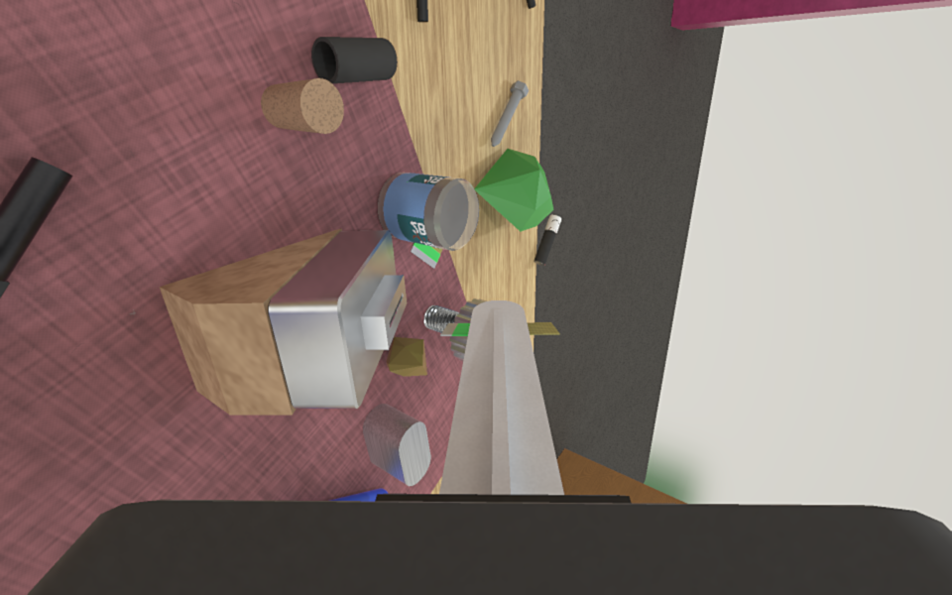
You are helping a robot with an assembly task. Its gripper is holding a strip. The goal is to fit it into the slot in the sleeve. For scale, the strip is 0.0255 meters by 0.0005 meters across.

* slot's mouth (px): (396, 309)
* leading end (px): (444, 329)
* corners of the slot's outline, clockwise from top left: (402, 293), (403, 296), (390, 327), (389, 323)
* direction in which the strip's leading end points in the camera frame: [-1.00, 0.02, 0.05]
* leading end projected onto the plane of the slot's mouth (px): (389, 329)
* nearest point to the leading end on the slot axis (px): (448, 308)
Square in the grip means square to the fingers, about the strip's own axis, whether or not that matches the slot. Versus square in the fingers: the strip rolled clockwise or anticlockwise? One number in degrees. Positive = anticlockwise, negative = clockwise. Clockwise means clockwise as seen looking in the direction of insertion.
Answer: -20
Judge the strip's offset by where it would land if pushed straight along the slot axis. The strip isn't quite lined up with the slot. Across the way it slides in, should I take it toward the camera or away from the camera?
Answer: away
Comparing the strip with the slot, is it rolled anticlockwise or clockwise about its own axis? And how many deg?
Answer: clockwise, 20°
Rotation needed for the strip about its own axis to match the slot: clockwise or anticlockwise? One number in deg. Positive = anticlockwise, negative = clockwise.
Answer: +20
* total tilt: 0°
